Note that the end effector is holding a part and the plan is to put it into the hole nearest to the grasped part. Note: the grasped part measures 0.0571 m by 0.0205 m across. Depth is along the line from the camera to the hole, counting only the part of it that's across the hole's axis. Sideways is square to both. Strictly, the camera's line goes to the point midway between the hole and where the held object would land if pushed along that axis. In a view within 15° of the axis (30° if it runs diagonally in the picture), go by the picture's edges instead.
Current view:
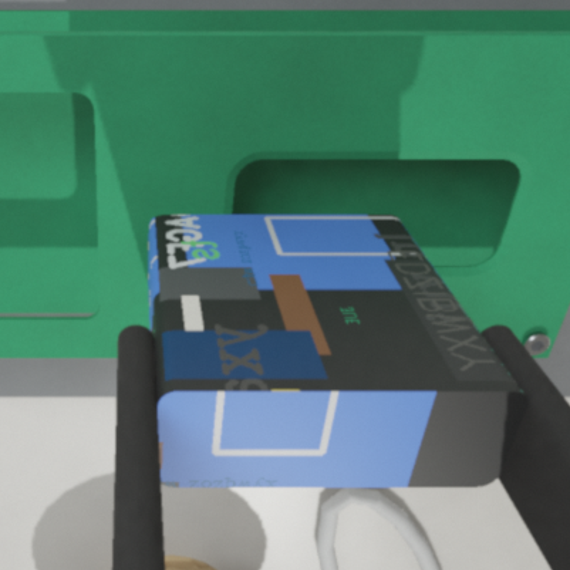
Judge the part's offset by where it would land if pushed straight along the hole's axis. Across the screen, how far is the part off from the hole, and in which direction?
23.5 mm to the left
